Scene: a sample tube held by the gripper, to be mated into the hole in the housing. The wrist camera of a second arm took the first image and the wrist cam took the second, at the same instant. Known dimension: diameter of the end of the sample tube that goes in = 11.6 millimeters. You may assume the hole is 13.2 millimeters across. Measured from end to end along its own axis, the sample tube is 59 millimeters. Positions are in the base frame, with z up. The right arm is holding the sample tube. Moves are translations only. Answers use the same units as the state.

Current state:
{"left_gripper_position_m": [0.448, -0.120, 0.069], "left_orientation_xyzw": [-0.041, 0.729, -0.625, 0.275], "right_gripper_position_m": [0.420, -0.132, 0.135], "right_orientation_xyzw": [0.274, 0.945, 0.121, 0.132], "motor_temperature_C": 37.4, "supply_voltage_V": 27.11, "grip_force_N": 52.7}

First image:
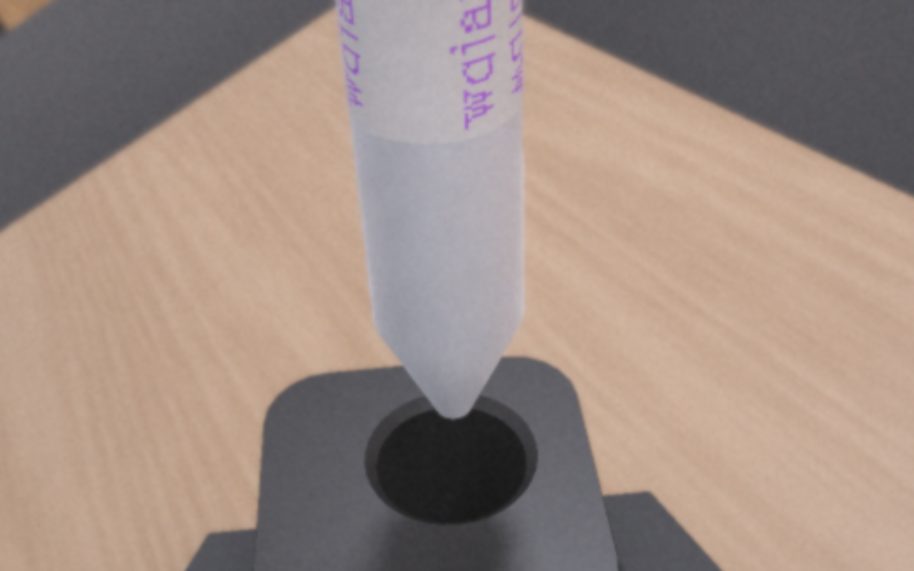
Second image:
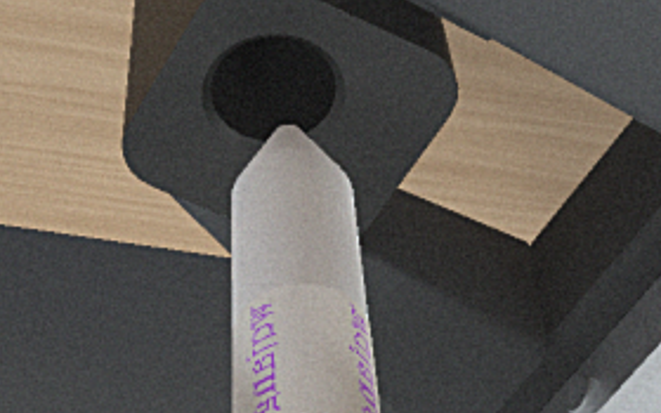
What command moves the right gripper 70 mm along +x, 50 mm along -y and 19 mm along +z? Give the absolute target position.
[0.490, -0.182, 0.154]
